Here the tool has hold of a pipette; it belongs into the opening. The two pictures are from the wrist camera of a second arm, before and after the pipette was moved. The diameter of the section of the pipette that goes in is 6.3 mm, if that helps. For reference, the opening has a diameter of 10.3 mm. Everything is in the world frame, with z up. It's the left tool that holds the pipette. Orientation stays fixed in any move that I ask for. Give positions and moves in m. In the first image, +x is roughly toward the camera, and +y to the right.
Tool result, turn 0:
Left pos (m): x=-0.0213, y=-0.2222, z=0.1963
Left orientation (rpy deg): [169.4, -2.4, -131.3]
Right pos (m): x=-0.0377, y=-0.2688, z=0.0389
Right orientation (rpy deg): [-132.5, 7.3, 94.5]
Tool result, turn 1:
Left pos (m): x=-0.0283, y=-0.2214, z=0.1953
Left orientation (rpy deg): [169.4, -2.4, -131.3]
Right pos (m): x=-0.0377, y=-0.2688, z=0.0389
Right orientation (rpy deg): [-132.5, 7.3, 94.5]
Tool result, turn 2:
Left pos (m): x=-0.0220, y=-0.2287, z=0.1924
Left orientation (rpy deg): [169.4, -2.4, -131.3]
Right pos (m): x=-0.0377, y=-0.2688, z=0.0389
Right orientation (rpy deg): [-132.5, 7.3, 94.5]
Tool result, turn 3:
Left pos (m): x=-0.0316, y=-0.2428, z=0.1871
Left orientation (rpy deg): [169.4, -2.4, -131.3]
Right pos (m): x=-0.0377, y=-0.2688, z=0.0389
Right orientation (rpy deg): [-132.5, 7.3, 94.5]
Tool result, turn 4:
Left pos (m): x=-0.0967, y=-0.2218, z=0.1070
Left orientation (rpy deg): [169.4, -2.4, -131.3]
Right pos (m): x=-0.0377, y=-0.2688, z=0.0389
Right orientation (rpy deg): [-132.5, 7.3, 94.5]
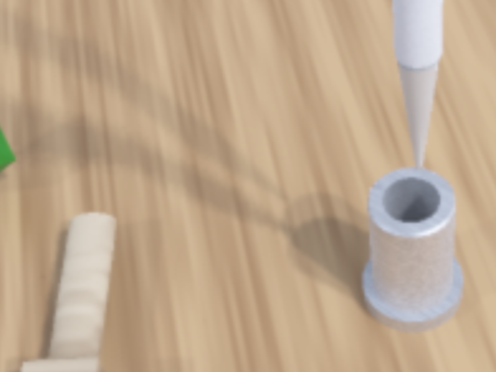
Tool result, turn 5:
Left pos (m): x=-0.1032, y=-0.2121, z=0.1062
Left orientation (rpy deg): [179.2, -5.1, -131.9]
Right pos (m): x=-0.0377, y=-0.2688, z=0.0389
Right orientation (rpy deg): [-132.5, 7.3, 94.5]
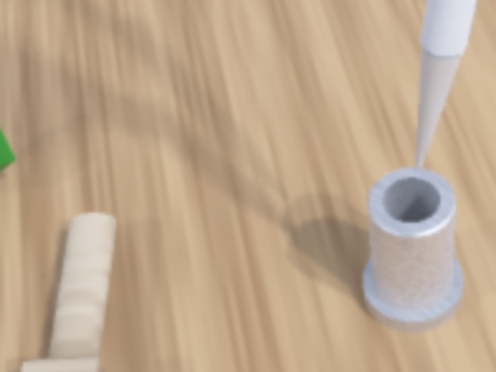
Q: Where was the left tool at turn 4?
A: x=-0.0967, y=-0.2218, z=0.1070
